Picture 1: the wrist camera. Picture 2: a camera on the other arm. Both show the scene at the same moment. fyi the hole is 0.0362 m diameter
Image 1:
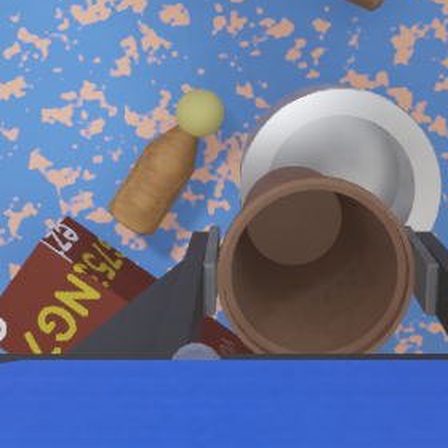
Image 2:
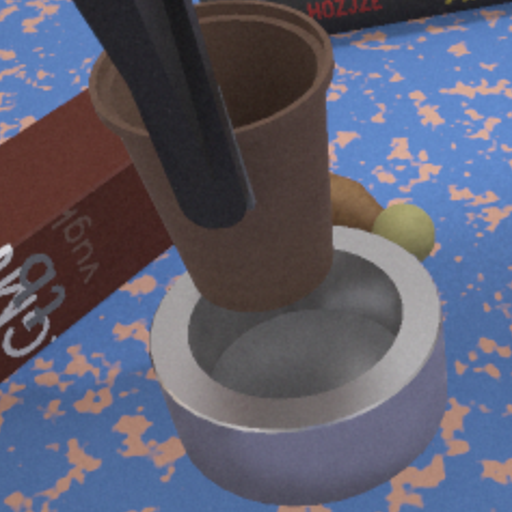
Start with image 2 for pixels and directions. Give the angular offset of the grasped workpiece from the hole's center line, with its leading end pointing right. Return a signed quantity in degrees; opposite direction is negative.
1
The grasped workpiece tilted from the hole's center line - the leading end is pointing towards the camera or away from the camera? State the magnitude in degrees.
away, 2°
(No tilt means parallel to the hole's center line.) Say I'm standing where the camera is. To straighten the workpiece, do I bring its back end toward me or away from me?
Away
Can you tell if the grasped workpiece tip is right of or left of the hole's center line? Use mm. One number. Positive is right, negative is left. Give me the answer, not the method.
-3
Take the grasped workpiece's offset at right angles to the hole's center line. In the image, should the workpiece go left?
No
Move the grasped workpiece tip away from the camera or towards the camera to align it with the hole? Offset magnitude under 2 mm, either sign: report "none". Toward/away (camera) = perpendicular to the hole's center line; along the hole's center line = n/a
towards
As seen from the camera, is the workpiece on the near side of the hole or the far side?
far
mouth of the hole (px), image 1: (340, 189)
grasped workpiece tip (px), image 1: (293, 217)
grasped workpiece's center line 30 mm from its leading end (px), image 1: (309, 259)
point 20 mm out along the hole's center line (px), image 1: (354, 210)
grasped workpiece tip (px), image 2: (262, 260)
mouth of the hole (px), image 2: (295, 317)
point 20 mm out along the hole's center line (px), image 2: (275, 225)
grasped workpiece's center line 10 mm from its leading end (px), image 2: (251, 216)
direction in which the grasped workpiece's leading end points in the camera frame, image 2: [0.06, 0.63, 0.77]
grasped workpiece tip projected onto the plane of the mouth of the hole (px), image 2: (265, 273)
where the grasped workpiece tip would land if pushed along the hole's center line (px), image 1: (292, 213)
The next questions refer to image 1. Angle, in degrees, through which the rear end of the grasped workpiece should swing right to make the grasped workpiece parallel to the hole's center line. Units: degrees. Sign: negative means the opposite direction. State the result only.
-2
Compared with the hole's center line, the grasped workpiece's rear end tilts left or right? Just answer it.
right
